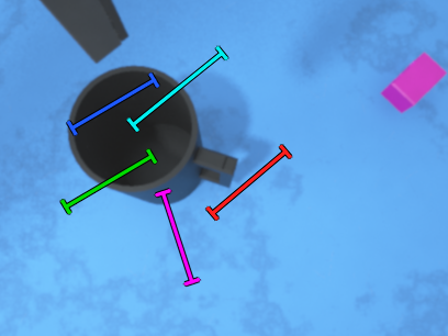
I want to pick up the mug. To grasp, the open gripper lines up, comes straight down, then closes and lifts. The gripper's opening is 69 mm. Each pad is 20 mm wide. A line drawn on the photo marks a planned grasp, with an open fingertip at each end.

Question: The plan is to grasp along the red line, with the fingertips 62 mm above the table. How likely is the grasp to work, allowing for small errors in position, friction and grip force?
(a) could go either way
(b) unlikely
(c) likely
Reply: b
